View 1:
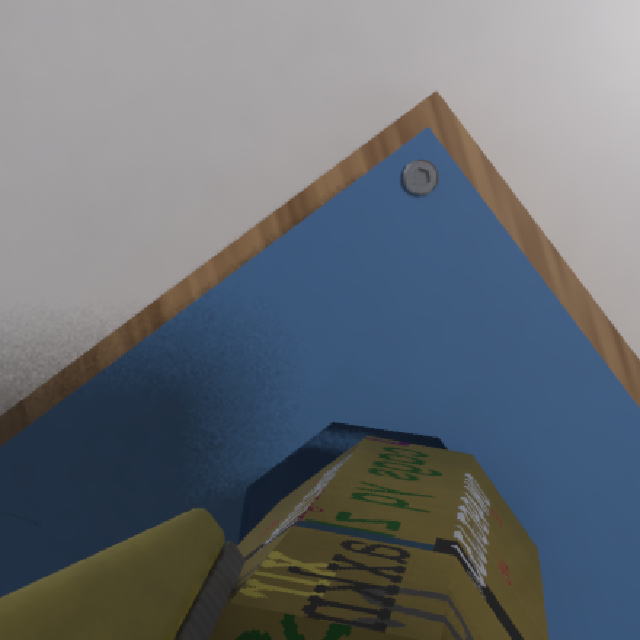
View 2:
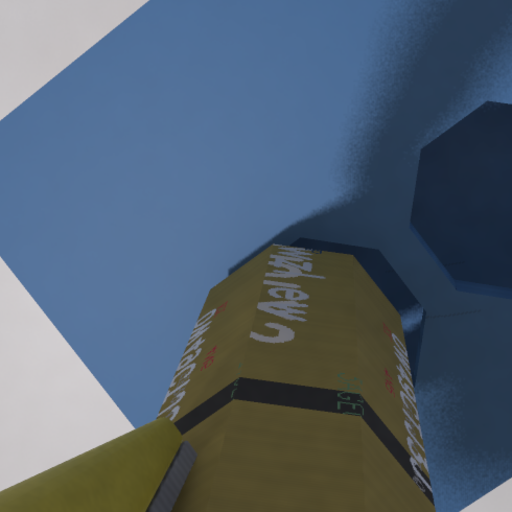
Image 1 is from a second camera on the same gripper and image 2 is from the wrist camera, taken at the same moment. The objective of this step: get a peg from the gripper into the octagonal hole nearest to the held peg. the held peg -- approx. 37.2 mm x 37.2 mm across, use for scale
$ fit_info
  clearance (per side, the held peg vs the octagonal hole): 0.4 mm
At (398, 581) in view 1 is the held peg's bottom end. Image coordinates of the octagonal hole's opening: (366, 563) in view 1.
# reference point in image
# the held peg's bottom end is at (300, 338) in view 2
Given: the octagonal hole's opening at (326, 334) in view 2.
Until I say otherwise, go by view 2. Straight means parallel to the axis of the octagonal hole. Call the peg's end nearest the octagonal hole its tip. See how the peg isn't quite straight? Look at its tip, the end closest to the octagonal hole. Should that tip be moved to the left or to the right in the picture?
Right
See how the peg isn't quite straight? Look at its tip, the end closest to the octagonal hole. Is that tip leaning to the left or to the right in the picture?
Left
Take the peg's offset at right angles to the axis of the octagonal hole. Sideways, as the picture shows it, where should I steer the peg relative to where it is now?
Further right
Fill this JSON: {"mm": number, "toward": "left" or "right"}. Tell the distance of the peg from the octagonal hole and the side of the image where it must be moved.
{"mm": 5, "toward": "right"}
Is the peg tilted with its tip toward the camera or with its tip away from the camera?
It's tilted 4° with its tip toward the camera.
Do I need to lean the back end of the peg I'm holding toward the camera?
Yes.
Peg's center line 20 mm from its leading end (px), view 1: (381, 632)
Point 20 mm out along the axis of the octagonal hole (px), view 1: (356, 623)
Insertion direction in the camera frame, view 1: [0.00, 0.10, 1.00]
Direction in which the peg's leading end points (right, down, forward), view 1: [0.07, 0.18, 0.98]
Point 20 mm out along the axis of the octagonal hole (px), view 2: (316, 380)
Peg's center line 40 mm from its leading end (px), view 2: (285, 477)
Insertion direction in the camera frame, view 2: [0.08, -0.10, 0.99]
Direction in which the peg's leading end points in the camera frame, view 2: [0.01, -0.18, 0.98]
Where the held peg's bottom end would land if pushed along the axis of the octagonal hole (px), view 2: (302, 329)
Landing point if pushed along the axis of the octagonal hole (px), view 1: (399, 569)
